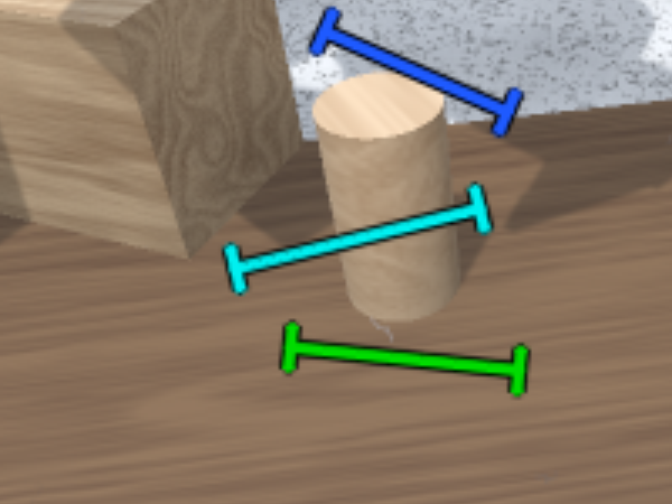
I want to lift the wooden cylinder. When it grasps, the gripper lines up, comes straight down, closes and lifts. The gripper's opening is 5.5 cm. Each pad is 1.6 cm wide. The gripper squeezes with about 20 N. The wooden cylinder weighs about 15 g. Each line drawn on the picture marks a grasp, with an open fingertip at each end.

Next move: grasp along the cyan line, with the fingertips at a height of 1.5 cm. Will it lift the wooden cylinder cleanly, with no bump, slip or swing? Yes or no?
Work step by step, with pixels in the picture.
Open fingertips: [235, 268] and [479, 208]
Way in: clear.
The fingers overlap it by 3.2 cm from their tips.
Width at the pads: 2.5 cm
Once gripped, the pads press on it head-on.
Weight: about 15 g
Center of mass: [392, 199], 0.0 cm horizontally from the middle of where it's gripped
The pads can hold that.
Answer: Yes
